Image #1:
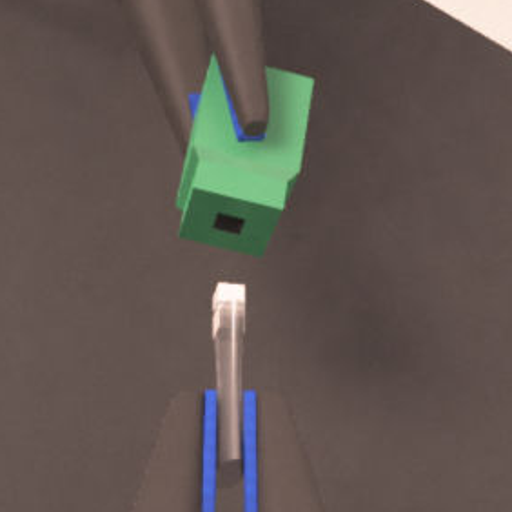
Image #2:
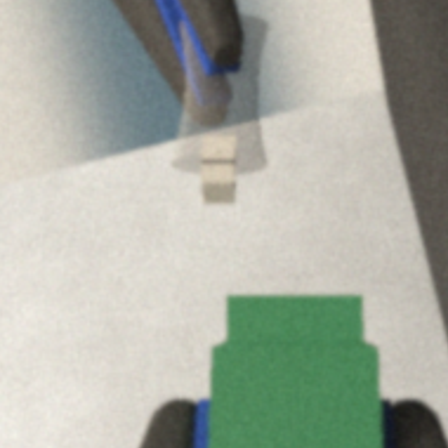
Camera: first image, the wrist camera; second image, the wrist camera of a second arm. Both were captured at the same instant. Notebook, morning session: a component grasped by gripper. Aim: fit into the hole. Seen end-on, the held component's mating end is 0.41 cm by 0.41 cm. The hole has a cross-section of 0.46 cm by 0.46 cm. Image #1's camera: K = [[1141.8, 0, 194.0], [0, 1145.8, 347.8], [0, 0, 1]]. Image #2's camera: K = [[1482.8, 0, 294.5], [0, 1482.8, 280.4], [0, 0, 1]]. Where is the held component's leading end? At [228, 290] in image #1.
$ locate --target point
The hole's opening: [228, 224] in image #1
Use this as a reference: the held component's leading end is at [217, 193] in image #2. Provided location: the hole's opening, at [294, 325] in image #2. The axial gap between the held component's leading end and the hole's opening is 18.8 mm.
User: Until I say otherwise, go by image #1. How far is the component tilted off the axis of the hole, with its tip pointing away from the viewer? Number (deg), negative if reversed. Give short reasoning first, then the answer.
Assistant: If it were straight, the component would be seen about 58° from end-on
It's seen about 59° from end-on
Its tail end leans 59 - 58 = 1° away from the viewer, so its tip points toward the viewer
Answer: -1
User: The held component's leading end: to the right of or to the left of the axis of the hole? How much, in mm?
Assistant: right, 1.9 mm
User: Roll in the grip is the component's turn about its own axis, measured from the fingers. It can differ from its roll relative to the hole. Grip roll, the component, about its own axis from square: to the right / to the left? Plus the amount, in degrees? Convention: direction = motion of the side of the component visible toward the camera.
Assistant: right, 11°
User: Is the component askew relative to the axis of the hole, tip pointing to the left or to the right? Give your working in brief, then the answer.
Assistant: Tip at [228, 290]
30 mm back along its center line: [229, 472]
If it were straight, that would be at [197, 468]
The difference has a component of 32.4 px to the right
At about 7.03 px/mm, that's 32.4 / 7.03 = 4.6 mm
Its tail end leans asin(4.6 / 30) = 9° that way, so its tip points to the left
Answer: left
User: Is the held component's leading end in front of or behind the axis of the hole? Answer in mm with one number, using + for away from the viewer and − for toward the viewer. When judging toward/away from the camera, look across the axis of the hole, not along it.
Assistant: -9.3
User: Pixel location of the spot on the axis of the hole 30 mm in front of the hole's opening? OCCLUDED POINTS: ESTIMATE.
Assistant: [200, 379]
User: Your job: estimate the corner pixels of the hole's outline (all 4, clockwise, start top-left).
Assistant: [218, 213], [244, 219], [239, 234], [213, 228]
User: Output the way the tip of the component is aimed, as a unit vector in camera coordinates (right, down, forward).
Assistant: [0.01, -0.89, 0.46]
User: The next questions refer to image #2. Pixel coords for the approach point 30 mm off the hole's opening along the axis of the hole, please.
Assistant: [294, 113]
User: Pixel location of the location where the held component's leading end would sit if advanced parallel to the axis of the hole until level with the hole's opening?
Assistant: [213, 329]
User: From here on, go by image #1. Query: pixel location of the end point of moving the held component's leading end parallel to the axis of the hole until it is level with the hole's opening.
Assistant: [246, 193]
